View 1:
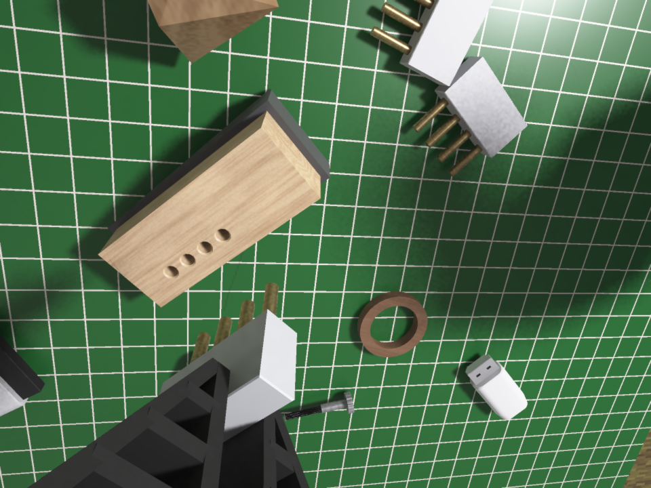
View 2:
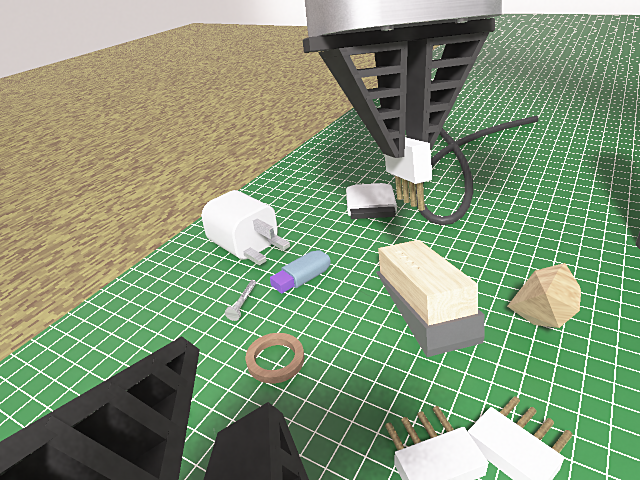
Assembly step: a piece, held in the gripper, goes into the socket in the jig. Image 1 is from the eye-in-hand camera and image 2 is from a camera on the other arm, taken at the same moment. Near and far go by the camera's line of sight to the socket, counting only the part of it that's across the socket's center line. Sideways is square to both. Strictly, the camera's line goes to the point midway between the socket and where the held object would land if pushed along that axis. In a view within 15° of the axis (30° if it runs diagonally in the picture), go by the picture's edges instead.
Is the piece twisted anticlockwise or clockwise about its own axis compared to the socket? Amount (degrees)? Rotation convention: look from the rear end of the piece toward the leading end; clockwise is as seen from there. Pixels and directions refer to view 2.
anticlockwise, 4°

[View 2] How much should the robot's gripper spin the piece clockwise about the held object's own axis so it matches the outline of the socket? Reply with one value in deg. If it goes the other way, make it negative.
+4

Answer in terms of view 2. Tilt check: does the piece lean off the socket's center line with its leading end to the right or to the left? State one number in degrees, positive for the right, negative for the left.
+1

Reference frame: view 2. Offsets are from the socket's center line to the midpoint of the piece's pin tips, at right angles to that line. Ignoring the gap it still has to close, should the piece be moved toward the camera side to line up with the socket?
No

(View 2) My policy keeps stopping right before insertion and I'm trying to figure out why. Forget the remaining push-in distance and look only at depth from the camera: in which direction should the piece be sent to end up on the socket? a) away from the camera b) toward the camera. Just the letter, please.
a
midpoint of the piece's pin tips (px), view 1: (237, 313)
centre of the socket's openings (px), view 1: (196, 254)
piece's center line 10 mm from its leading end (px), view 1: (231, 341)
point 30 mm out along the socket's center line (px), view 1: (172, 312)
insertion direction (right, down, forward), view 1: [-0.01, -0.52, 0.85]
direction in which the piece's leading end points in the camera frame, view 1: [-0.02, -0.54, 0.84]
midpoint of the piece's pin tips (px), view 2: (410, 203)
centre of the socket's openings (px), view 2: (406, 260)
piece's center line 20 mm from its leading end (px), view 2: (407, 166)
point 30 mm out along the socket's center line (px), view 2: (403, 212)
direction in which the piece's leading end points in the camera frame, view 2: [0.15, 0.92, 0.35]
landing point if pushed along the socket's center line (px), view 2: (414, 276)
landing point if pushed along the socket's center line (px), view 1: (256, 229)

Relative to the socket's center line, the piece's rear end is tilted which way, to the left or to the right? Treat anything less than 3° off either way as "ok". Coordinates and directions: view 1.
ok
